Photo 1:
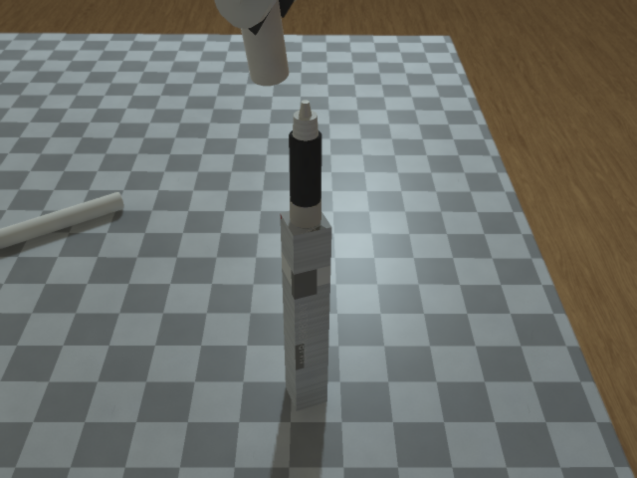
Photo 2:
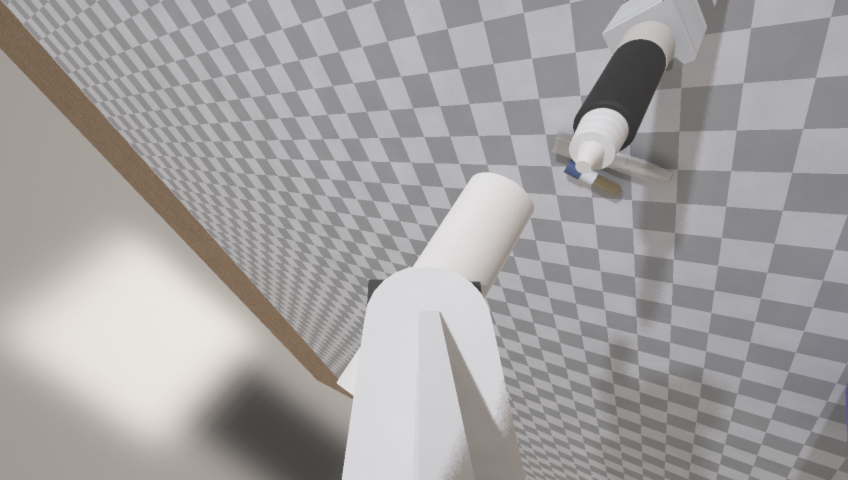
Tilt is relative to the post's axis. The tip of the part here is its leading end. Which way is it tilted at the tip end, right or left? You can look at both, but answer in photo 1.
right
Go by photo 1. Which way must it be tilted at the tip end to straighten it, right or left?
left
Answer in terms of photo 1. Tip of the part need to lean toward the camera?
Yes
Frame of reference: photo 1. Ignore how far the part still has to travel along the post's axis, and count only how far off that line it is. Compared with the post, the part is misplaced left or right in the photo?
Left
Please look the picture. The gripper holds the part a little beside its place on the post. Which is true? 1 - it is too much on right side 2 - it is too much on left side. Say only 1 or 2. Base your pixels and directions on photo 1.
2
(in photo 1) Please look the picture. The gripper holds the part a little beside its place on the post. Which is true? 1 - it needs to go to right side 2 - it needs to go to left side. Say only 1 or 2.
1
